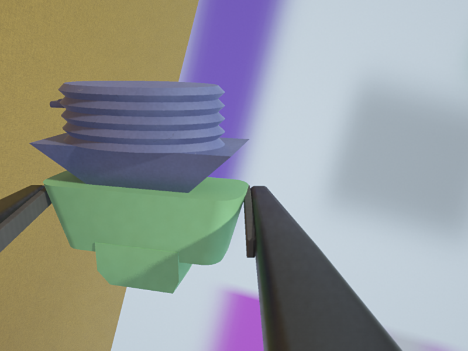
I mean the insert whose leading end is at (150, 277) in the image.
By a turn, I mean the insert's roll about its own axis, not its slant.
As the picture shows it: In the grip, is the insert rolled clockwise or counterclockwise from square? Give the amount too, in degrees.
14° clockwise

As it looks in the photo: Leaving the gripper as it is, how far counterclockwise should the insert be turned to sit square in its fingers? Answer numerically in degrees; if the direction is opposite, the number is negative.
14
